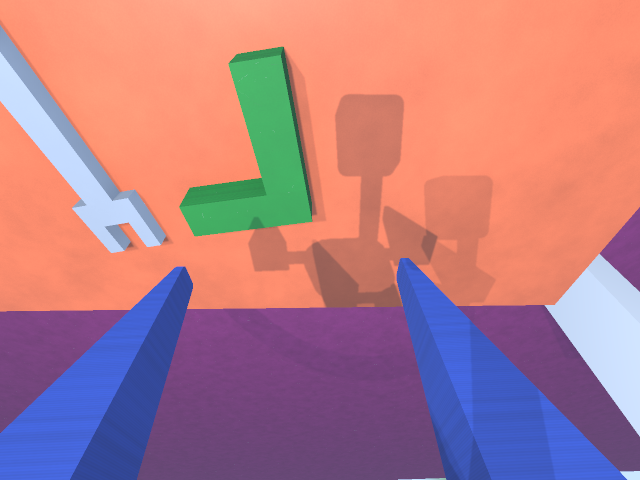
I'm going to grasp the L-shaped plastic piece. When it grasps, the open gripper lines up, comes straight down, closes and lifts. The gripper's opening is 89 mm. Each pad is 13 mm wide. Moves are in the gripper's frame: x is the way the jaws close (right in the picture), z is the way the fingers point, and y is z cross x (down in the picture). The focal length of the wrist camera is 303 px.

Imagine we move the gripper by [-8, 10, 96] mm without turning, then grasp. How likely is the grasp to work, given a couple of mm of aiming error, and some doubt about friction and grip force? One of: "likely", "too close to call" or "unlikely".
too close to call
